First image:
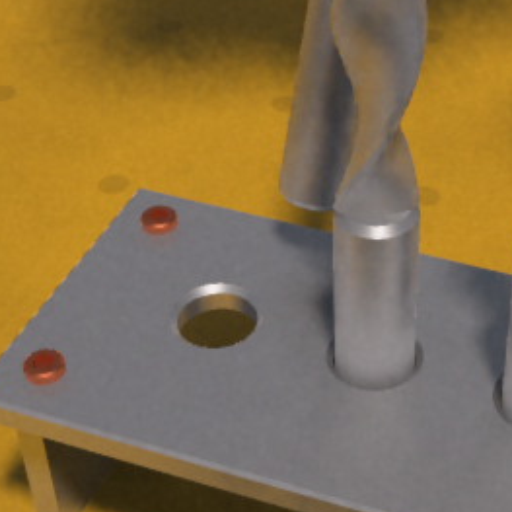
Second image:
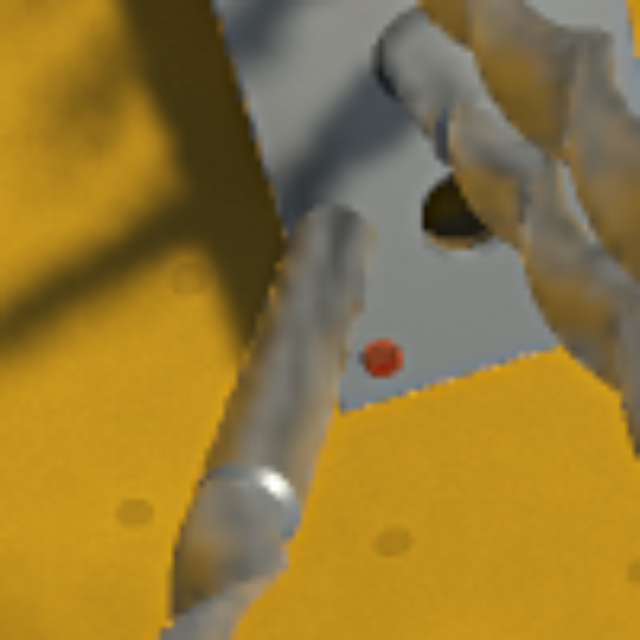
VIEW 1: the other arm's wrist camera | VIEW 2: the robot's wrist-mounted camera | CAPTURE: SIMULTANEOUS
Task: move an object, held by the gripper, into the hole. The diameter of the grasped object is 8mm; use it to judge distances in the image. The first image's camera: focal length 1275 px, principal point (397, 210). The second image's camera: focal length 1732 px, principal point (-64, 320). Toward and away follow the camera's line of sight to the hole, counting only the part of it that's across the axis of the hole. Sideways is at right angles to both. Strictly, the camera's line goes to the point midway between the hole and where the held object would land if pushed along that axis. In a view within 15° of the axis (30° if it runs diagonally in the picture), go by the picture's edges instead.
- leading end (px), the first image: (313, 199)
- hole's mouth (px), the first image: (216, 315)
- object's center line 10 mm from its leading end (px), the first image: (329, 110)
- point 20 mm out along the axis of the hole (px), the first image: (202, 158)
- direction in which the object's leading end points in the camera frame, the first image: [-0.19, 0.92, 0.34]
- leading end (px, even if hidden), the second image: (335, 240)
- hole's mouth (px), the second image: (466, 215)
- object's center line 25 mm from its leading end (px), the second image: (288, 382)
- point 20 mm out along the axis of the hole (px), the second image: (528, 312)
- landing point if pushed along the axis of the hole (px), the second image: (320, 207)
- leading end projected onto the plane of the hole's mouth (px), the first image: (315, 250)

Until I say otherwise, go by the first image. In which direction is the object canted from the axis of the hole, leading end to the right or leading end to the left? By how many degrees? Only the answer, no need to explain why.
12 degrees left

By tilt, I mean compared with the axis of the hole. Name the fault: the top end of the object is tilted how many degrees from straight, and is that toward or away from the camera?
17 degrees away from the camera

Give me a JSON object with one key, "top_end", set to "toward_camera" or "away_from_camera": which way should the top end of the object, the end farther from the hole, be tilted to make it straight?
{"top_end": "toward_camera"}

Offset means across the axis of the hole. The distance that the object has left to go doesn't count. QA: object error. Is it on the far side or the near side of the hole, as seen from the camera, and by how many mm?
Far side, 9.3 mm

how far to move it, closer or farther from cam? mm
closer, 9.3 mm

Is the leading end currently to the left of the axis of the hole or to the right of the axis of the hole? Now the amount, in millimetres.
10.8 mm right

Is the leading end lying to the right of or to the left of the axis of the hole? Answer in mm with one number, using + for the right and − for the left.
10.8

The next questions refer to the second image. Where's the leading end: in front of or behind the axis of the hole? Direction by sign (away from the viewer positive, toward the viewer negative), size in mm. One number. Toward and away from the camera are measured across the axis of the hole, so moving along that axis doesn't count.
-8.3
